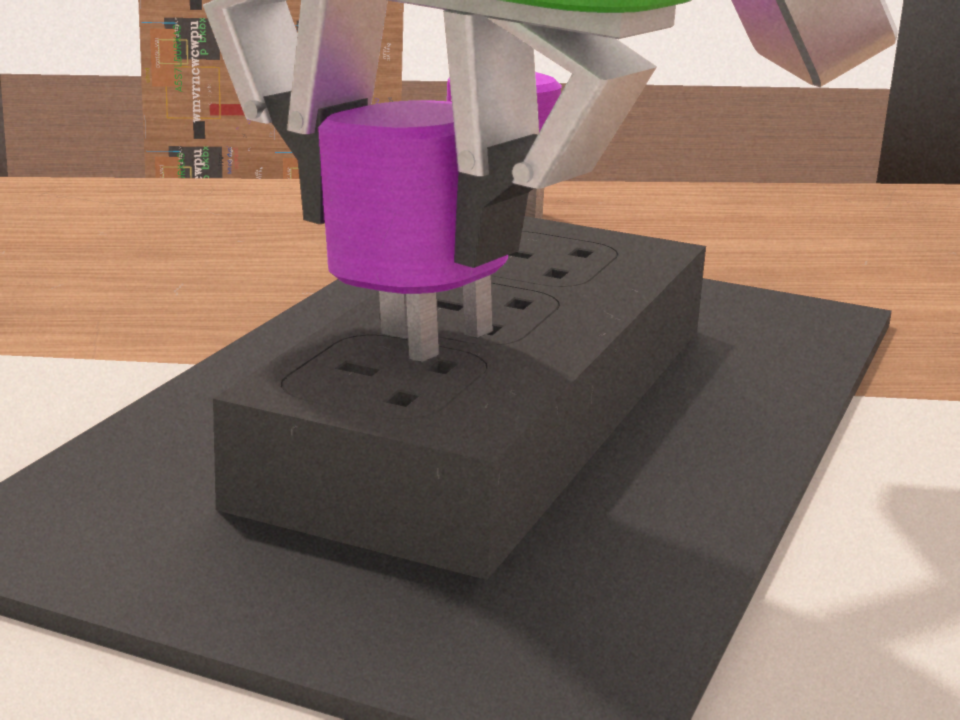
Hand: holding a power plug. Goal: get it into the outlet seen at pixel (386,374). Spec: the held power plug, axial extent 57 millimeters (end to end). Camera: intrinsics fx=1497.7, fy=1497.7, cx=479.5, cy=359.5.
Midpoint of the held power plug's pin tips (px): (421, 340)
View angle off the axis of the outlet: 67.2°
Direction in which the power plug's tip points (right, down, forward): [0.03, 0.95, 0.32]
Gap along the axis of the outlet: 2.5 mm
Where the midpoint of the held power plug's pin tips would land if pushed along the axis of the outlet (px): (421, 349)
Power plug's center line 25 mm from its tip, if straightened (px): (425, 245)
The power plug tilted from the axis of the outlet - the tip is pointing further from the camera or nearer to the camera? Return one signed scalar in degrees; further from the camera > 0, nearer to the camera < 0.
-3.9
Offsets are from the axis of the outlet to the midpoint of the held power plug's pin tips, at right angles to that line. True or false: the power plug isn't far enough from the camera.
False
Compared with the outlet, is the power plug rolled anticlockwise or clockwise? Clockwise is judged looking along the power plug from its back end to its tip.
Clockwise
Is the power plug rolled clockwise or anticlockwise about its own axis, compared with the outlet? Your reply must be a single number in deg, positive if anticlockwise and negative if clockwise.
-13.6
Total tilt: 5.8°
